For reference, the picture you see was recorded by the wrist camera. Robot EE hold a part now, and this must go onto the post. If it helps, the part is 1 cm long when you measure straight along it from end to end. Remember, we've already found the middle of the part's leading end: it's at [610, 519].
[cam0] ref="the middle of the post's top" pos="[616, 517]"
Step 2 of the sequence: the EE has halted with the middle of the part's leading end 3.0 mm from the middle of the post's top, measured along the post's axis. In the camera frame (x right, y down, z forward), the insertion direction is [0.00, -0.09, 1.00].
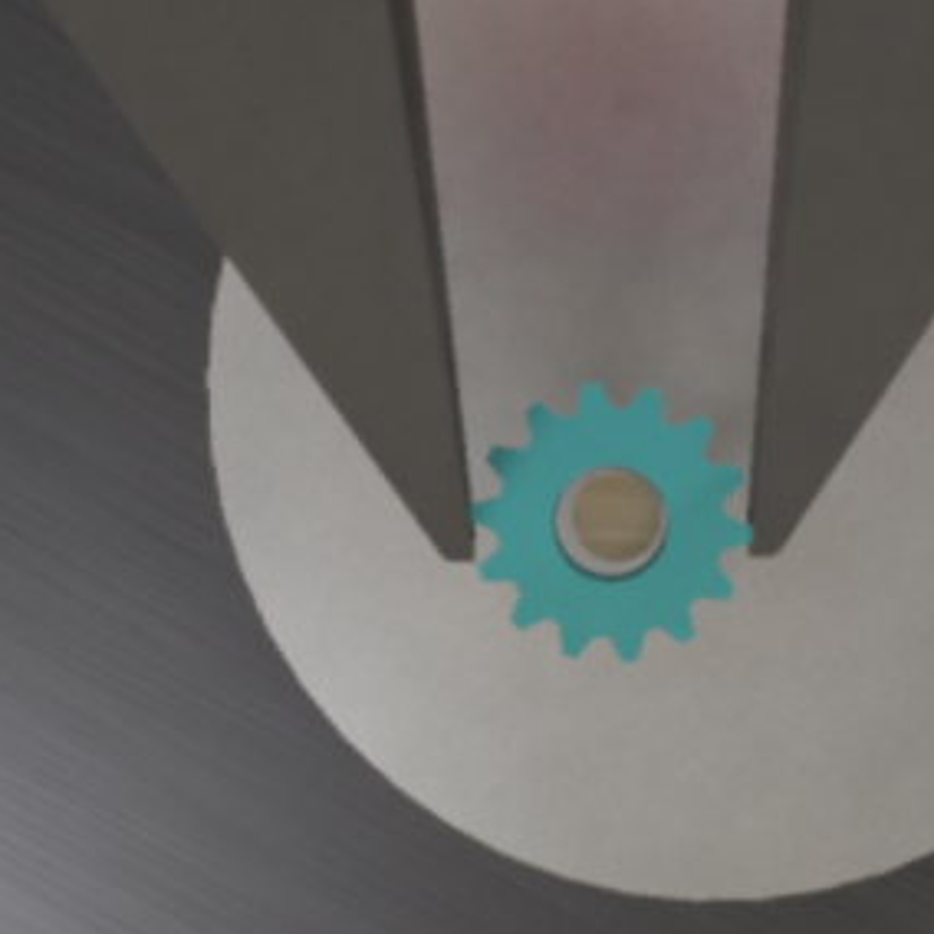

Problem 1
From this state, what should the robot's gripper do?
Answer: It's lined up and straight, so slide it straight on.
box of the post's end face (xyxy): [572, 472, 661, 562]
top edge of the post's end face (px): [616, 472]
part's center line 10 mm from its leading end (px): [610, 523]
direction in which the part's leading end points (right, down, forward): [0.00, -0.09, 1.00]
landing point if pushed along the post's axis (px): [610, 518]
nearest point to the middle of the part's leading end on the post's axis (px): [616, 518]
